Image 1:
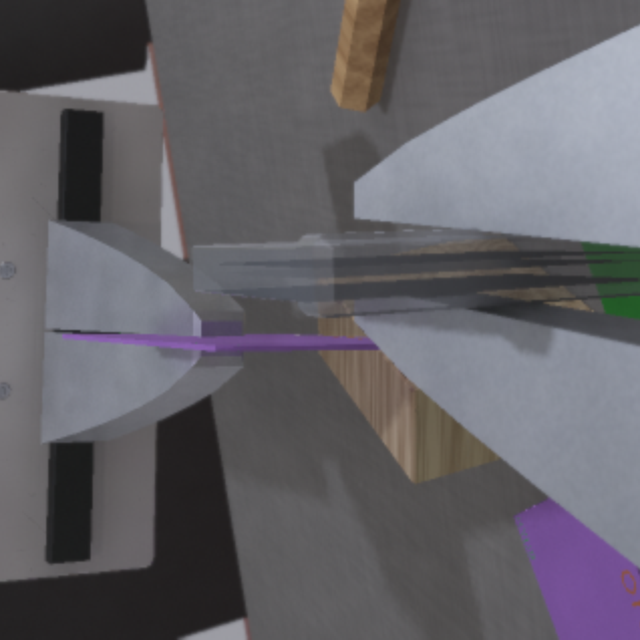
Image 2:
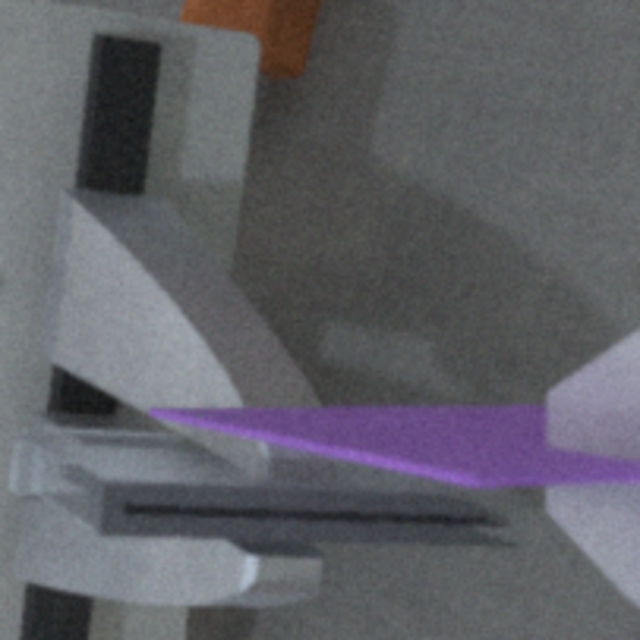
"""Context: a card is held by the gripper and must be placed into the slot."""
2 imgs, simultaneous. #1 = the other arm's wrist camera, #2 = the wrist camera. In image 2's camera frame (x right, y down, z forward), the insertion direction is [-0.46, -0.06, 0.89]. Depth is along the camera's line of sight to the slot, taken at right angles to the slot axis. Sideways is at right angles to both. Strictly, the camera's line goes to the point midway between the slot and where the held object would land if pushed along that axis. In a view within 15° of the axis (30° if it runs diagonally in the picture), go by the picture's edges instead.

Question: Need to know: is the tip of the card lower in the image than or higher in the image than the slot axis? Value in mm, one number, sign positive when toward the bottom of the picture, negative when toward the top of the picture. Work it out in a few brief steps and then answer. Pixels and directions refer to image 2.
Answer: Tip at (352, 410), slot at (329, 516)
Gap along the axis ≈ 1.6 mm
Pushed straight in, it lands at (347, 408)
Its miss has a component of 107.3 px toward the top of the picture
Scale that way ≈ 7.74 px/mm
Offset = 107.3 / 7.74 = 13.9 mm
Answer: -13.9
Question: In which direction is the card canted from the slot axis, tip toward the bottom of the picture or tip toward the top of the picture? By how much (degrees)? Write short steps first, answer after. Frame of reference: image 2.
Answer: Tip at (352, 410)
30 mm back along its center line: (458, 427)
If it were straight, that would be at (457, 440)
The difference has a component of 12.9 px toward the top of the picture
At about 8.76 px/mm, that's 12.9 / 8.76 = 1.5 mm
Its back end leans asin(1.5 / 30) = 3° that way, so its tip points toward the bottom of the picture
Answer: 3 degrees down
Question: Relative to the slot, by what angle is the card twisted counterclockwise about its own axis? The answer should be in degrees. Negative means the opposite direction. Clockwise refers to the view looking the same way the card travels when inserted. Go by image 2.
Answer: 4
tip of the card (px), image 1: (369, 347)
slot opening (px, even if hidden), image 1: (365, 260)
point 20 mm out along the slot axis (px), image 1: (308, 259)
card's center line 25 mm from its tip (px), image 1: (299, 343)
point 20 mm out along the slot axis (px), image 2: (393, 544)
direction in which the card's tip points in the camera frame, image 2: [-0.46, -0.01, 0.89]
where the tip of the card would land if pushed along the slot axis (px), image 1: (374, 348)
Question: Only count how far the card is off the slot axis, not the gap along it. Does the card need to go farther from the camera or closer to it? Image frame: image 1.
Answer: Closer to the camera, by 3.0 mm.
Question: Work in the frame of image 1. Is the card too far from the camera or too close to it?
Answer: Too far from the camera, by 3.0 mm.
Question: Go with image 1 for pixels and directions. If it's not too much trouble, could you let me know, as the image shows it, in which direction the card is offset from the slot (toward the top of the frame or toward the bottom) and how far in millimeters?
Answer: Toward the bottom of the frame, 13.8 mm
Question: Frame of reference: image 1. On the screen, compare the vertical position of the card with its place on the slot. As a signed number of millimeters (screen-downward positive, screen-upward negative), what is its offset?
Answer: +13.8 mm
